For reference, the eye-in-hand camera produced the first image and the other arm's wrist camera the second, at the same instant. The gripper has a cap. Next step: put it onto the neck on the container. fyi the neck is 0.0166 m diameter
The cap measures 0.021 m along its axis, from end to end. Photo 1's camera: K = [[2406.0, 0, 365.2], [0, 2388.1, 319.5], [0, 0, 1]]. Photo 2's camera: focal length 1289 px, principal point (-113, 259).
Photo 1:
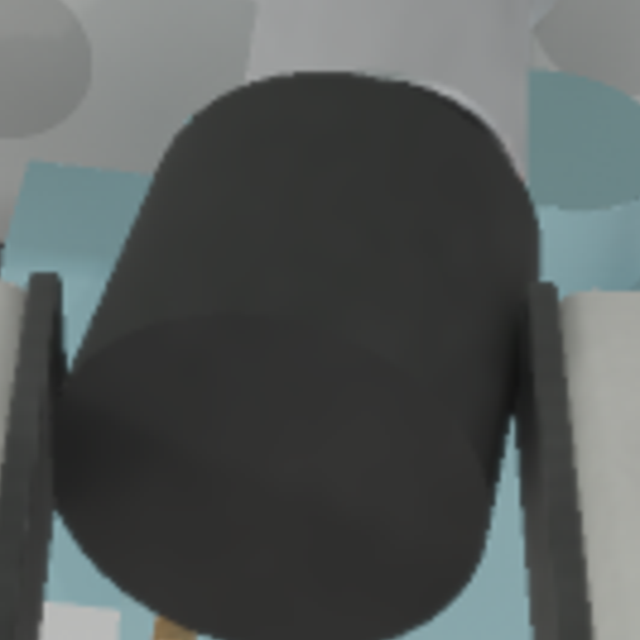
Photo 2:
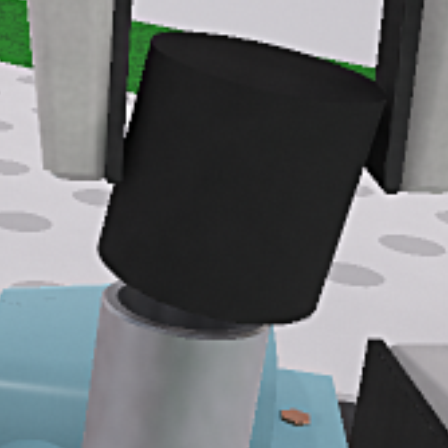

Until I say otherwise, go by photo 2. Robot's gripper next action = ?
Tilt the cap's rear end 7° left, pivoting on its leading end. Shift the cap 1 mm left and 1 mm to the near side. Then slide it straight on.
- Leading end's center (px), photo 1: (345, 237)
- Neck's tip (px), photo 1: (376, 196)
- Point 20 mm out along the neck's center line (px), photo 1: (353, 441)
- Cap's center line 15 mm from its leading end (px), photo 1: (291, 409)
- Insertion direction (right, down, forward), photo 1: [0.06, -0.65, 0.76]
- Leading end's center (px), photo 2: (205, 275)
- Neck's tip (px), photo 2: (185, 303)
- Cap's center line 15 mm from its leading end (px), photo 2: (247, 130)
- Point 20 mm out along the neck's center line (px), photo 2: (216, 104)
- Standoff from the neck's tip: 3 mm
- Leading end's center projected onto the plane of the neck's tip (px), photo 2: (200, 302)
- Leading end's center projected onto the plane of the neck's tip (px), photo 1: (348, 205)

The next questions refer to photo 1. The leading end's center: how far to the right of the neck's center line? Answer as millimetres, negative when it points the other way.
-1

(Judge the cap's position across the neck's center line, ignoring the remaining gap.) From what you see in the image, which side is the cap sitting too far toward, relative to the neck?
The left
